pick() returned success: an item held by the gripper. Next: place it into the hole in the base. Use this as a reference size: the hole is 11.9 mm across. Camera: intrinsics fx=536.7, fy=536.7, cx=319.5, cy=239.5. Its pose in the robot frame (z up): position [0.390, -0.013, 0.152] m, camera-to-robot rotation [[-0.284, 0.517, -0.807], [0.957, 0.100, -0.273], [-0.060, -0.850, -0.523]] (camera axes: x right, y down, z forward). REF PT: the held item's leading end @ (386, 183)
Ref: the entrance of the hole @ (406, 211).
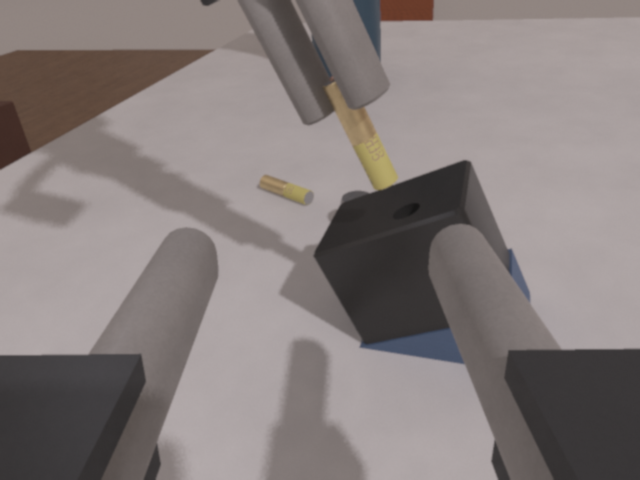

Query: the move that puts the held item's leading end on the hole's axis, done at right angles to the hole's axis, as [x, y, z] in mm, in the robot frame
[-3.2, 1.2, 0.5]
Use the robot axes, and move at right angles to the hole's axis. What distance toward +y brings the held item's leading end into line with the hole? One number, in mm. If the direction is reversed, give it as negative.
+1.2
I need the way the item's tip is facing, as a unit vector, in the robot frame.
[0.00, 0.43, -0.90]
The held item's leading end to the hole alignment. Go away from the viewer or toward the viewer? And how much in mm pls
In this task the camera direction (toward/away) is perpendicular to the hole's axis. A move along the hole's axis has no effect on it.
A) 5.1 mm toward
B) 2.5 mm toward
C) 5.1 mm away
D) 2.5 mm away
D
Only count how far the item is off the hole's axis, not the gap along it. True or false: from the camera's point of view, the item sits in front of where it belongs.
True
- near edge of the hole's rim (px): (408, 216)
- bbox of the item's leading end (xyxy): [374, 176, 398, 190]
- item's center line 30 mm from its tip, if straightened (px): (352, 114)
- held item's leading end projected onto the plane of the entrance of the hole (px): (402, 215)
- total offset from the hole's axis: 3.4 mm
